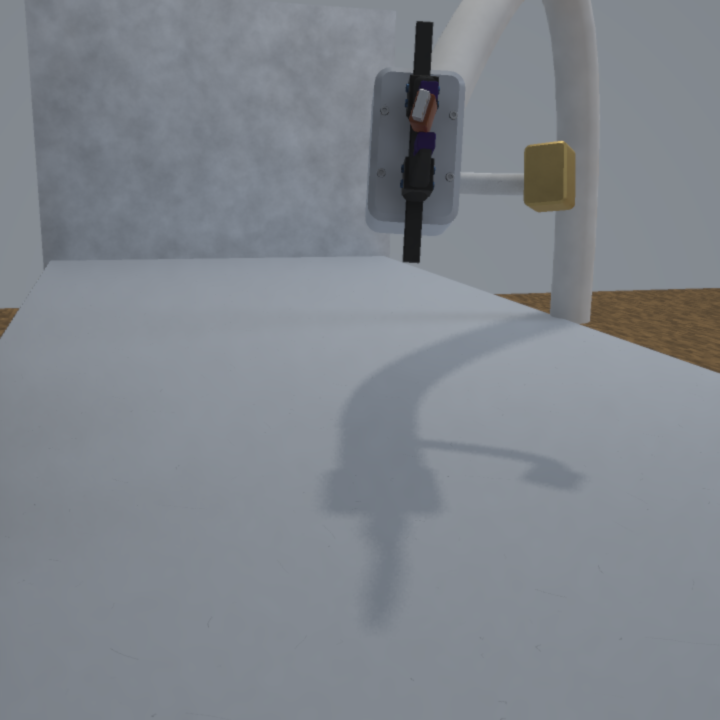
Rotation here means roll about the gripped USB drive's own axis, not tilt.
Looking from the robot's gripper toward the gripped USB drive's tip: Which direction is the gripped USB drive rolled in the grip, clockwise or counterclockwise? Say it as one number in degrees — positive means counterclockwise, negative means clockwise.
15

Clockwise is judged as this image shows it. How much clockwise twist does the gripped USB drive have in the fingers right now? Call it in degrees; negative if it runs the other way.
15
